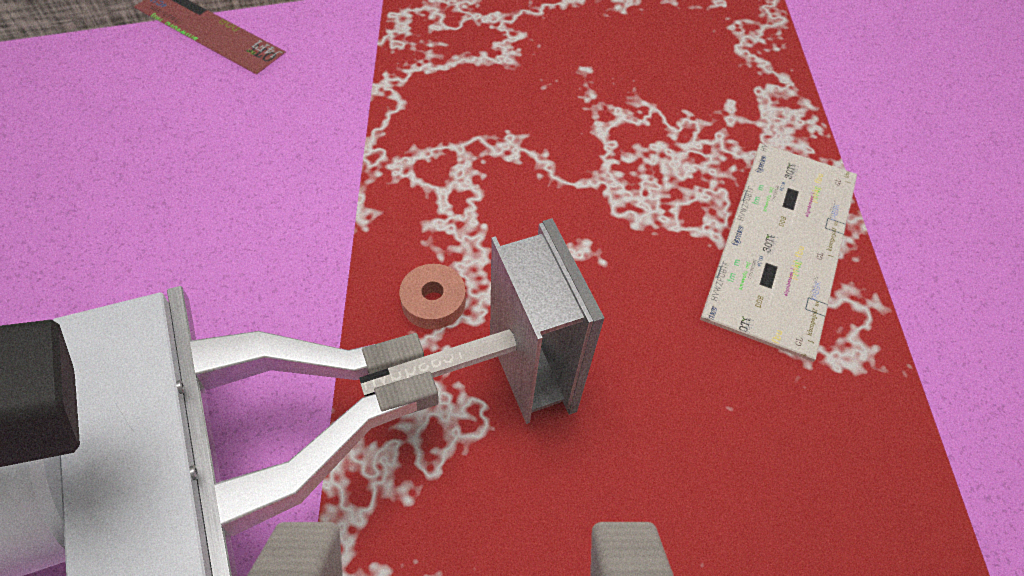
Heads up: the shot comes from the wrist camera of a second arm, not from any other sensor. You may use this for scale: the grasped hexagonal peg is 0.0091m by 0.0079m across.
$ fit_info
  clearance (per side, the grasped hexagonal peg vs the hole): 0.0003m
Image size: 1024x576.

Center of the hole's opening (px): [513, 339]
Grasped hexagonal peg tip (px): [512, 339]
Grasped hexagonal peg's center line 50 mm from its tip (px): [393, 378]
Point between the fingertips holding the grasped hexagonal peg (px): [427, 368]
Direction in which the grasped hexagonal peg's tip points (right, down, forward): [0.93, -0.29, 0.21]
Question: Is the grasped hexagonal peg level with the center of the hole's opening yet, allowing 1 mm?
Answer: Yes
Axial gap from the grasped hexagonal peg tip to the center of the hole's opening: 0.2 mm
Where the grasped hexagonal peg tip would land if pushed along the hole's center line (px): [513, 339]
